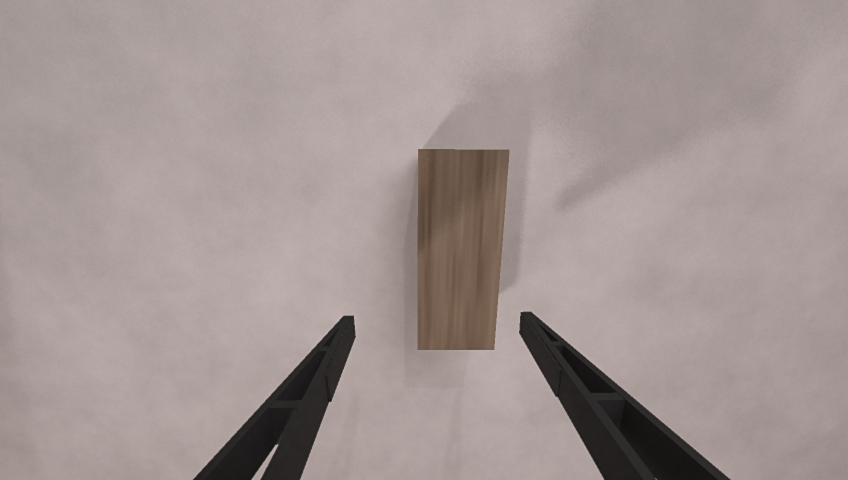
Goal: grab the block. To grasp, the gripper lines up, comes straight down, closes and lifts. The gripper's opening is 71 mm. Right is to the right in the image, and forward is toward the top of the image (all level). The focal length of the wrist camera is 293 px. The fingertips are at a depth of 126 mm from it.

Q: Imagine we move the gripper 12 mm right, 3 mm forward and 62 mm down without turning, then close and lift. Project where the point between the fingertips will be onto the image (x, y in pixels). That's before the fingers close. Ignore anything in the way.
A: (451, 268)

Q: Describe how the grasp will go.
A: It's held firmly, and lifts cleanly.
